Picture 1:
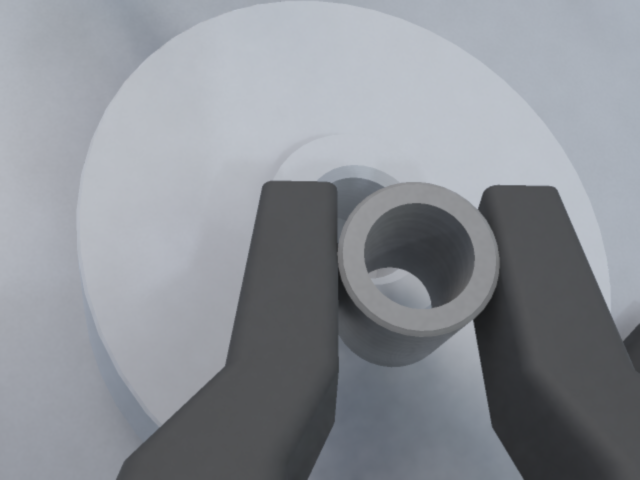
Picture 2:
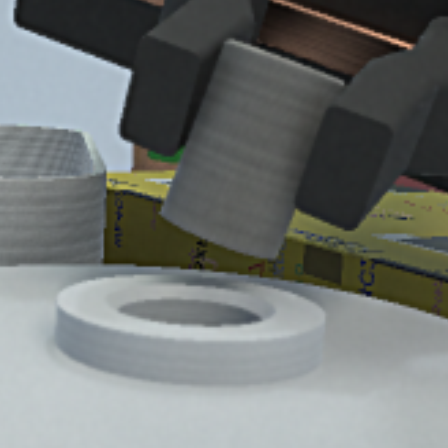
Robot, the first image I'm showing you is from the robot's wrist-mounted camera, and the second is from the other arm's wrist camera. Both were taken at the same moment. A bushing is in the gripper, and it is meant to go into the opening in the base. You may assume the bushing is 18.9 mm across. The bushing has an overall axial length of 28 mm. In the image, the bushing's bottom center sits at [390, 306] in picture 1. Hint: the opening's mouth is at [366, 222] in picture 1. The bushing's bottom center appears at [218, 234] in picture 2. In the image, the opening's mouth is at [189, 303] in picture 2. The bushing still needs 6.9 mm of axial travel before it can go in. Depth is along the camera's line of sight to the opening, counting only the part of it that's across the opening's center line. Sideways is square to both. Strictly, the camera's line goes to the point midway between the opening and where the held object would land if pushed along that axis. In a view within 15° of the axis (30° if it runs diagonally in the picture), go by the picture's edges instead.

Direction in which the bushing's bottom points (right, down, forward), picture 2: [-0.34, 0.92, 0.18]
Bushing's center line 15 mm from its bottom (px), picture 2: [254, 141]
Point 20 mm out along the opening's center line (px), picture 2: [198, 157]
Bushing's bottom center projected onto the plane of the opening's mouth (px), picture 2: [215, 279]
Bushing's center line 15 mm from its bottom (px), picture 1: [404, 282]
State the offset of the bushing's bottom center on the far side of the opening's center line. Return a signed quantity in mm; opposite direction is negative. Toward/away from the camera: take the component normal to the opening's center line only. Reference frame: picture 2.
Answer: +17
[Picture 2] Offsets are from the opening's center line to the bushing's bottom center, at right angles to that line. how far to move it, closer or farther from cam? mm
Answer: closer, 17 mm
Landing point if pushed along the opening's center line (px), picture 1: [374, 318]
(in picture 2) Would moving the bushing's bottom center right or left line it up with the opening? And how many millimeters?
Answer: 3 mm left
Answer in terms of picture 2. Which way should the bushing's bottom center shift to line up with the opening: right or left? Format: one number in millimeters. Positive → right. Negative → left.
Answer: -3
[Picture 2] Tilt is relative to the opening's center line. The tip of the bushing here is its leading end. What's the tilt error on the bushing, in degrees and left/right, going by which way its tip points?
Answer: 18° left
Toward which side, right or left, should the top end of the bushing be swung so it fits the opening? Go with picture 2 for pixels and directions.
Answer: left
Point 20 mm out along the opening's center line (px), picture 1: [415, 169]
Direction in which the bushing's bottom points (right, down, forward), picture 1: [-0.02, 0.33, 0.94]
